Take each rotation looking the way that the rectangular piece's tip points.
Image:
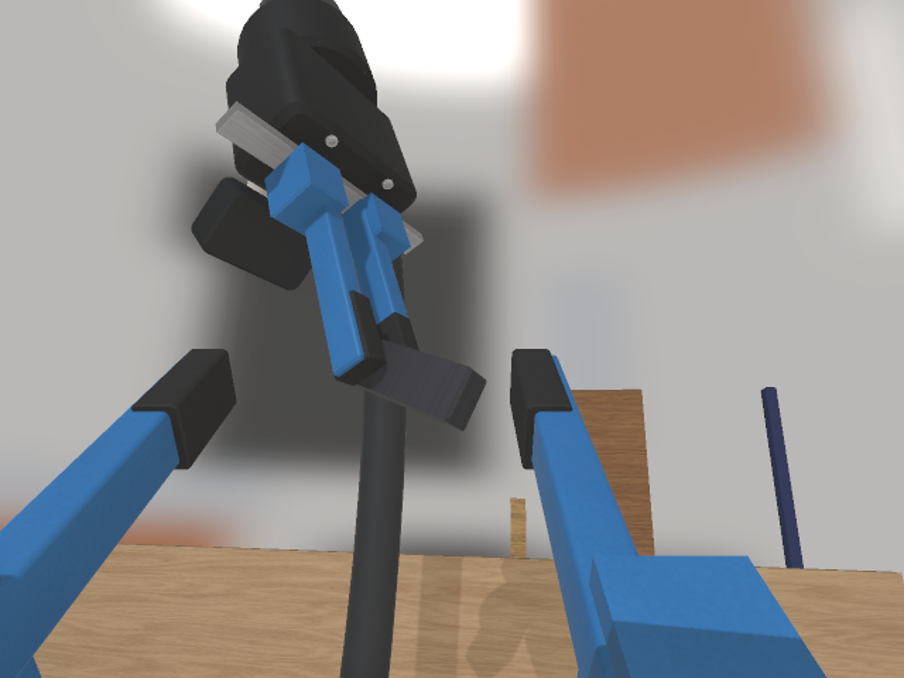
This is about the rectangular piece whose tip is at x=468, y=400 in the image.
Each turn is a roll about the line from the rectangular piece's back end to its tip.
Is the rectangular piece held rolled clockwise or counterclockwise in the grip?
Counterclockwise
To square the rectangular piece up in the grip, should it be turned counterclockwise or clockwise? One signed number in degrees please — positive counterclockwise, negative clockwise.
-8
